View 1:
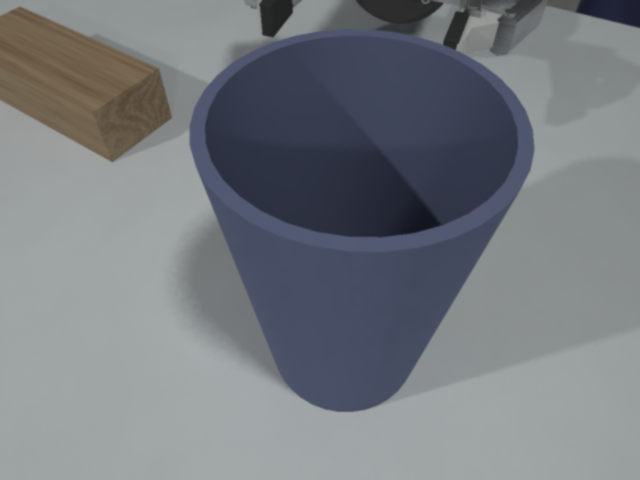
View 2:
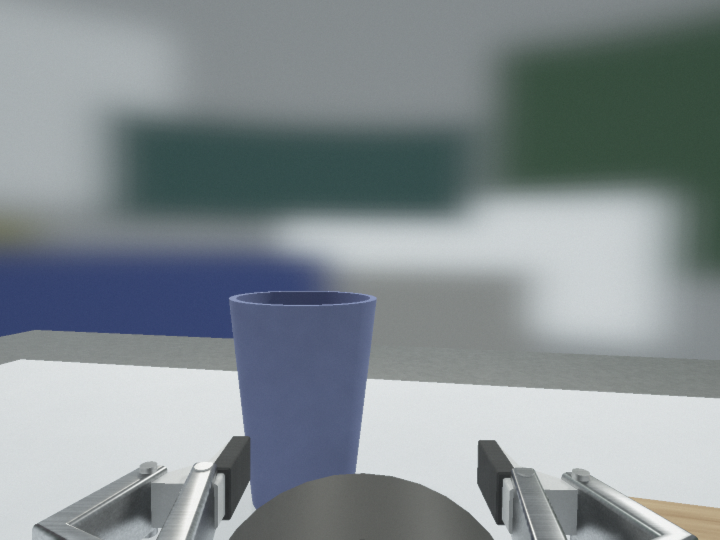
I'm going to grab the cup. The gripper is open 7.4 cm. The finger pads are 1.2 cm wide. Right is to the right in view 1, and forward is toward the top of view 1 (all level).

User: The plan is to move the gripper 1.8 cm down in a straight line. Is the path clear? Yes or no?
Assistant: Yes
